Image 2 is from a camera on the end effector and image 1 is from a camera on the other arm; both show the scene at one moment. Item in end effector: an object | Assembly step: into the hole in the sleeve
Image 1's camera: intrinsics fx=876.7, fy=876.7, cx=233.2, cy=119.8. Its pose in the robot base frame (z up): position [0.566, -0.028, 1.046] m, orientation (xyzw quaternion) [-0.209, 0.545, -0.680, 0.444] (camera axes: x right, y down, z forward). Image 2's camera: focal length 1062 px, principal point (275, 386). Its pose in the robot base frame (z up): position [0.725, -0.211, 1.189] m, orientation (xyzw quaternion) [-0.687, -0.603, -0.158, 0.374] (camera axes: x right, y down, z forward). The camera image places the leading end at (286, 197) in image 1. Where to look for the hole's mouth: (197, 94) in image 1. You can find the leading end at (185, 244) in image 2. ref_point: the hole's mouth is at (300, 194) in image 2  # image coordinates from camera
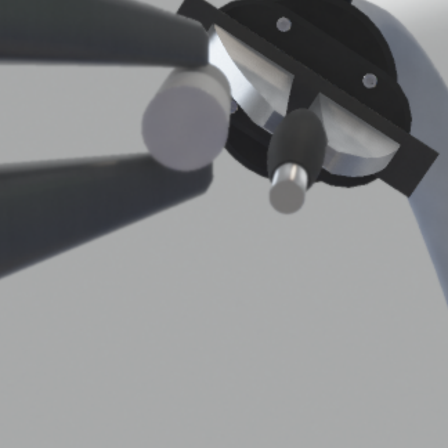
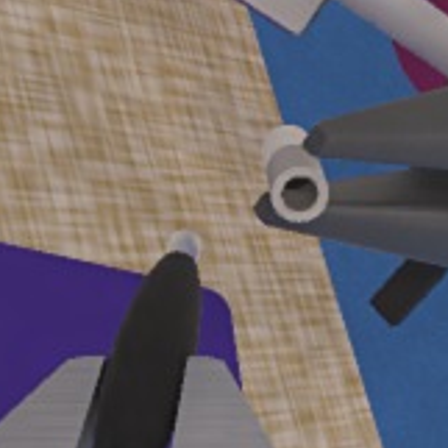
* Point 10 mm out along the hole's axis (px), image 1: (201, 84)
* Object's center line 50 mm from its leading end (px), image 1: (300, 136)
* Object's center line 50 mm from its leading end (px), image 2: (143, 391)
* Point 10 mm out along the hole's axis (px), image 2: (306, 216)
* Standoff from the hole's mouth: 4.5 mm
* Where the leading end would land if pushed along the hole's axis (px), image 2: (185, 234)
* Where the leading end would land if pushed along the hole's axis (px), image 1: (288, 205)
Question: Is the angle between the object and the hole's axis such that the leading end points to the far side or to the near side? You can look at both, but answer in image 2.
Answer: Far side
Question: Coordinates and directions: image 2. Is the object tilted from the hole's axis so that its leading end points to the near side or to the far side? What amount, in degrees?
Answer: Far side, 2.5°
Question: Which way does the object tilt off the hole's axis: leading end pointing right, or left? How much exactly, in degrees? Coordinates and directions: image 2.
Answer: Right, 5.2°
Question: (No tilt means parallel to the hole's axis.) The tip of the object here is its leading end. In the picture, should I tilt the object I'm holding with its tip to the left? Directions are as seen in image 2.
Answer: Yes
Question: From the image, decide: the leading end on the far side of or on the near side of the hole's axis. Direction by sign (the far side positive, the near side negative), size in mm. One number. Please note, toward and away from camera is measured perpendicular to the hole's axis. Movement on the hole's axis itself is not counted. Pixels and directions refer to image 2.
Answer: 4.1
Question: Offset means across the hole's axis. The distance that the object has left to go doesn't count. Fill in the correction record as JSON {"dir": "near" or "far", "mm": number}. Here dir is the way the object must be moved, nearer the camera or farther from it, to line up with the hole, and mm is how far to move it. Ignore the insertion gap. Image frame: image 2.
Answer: {"dir": "near", "mm": 4.1}
